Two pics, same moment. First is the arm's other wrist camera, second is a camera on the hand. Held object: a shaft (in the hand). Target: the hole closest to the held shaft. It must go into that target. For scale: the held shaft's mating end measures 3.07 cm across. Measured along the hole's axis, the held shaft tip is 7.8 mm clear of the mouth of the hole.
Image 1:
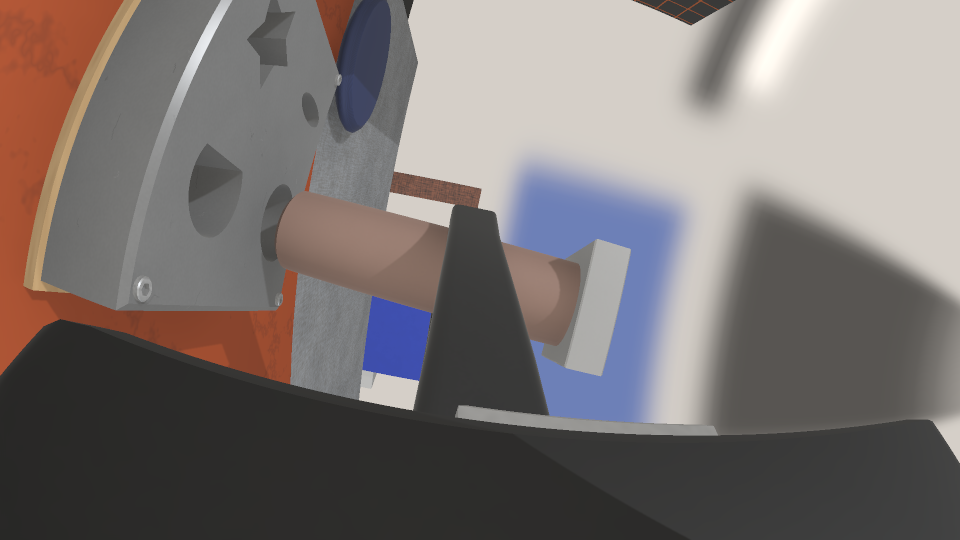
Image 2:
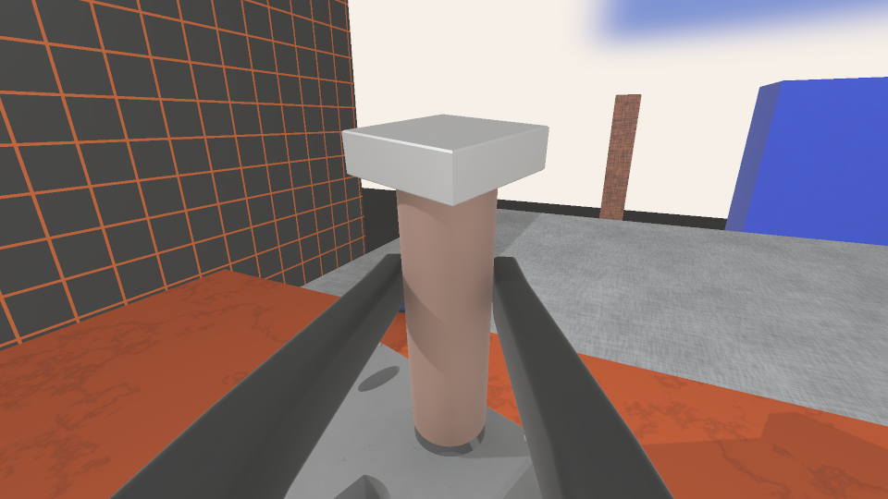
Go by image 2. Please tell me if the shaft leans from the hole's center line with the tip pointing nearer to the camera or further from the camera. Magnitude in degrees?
further, 8°

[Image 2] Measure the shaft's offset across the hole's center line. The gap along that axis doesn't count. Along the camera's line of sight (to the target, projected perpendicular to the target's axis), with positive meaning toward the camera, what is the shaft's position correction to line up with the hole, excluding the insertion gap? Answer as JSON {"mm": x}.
{"mm": -2.3}

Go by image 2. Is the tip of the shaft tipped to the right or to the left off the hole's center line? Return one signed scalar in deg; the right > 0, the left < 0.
1
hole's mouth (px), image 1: (277, 223)
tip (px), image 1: (293, 229)
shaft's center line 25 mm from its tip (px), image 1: (350, 245)
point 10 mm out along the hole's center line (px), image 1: (300, 227)
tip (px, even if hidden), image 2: (449, 416)
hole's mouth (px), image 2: (449, 427)
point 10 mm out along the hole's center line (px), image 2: (449, 408)
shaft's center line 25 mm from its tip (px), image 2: (449, 373)
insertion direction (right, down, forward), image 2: [0.00, 0.95, 0.32]
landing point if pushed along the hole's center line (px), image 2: (449, 431)
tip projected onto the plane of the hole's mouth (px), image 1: (275, 225)

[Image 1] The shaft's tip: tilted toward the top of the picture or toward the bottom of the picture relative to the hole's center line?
up

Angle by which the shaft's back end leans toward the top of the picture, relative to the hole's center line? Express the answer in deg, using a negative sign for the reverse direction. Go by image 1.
-4
